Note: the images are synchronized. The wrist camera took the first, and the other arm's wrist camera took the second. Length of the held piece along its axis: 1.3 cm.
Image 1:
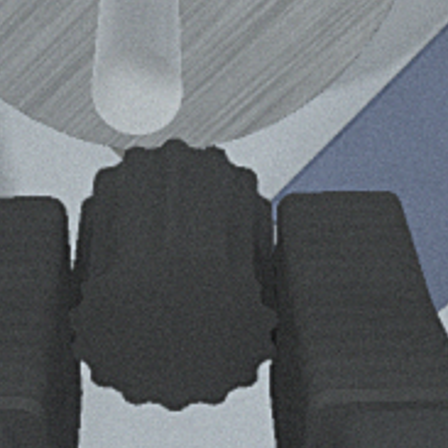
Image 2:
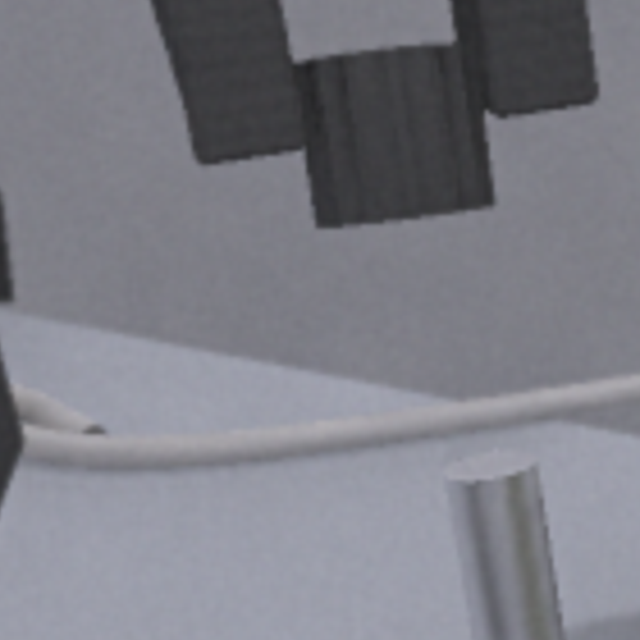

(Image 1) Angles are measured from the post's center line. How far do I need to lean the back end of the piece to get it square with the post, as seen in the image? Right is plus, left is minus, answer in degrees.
2°

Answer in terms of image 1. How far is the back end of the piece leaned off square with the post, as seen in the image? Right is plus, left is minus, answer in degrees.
-2°

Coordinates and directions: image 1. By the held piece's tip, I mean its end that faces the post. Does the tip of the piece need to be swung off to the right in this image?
No.

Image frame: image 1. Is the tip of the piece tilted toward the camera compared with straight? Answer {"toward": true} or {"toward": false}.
{"toward": true}

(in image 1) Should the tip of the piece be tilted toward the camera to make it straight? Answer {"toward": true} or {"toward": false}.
{"toward": false}

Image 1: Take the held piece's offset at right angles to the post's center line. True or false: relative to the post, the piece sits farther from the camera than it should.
True

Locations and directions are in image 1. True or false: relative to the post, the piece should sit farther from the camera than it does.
False

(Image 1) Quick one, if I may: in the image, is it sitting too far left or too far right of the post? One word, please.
right
